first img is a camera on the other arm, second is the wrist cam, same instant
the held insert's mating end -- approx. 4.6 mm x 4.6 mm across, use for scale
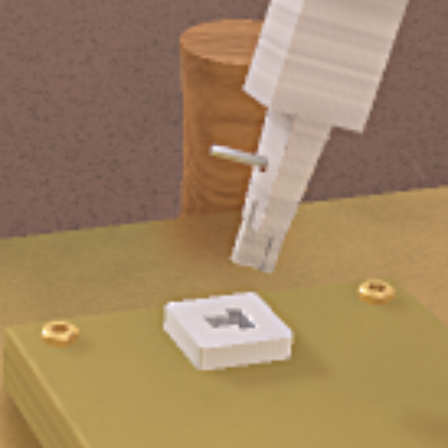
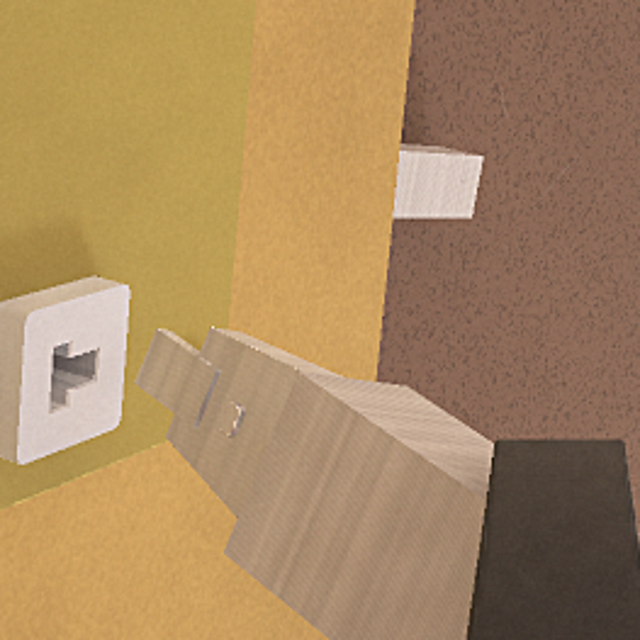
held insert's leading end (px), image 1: (250, 265)
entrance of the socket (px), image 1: (228, 319)
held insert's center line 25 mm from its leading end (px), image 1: (319, 54)
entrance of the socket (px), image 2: (75, 372)
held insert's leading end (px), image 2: (167, 358)
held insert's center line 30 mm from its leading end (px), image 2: (422, 544)
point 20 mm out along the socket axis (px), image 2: (283, 436)
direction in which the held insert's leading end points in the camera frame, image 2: [-0.70, -0.37, 0.61]
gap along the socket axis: 9.0 mm
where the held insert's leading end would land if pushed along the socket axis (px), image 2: (76, 331)
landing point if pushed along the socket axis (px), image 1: (241, 332)
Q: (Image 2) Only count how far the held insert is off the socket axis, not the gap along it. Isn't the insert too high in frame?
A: Yes
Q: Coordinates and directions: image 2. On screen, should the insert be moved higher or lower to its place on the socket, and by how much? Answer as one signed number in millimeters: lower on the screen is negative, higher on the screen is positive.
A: -3.1 mm
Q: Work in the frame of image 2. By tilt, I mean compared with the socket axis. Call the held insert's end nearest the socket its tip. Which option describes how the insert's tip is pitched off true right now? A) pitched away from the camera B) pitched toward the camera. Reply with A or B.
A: A
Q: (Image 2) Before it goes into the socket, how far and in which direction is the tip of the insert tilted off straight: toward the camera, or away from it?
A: 12.3° away from the camera
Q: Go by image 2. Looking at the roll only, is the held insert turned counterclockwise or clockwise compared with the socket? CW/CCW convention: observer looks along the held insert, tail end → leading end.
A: clockwise
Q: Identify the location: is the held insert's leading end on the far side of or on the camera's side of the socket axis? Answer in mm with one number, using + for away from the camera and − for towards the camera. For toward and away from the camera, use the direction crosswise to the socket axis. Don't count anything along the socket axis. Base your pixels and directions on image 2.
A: -1.6
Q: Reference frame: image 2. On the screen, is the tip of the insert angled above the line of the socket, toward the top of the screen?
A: Yes
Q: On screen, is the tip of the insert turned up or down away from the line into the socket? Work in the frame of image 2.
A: up
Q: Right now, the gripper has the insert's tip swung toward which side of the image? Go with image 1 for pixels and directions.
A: Left
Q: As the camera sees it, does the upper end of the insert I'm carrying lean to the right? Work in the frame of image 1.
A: Yes
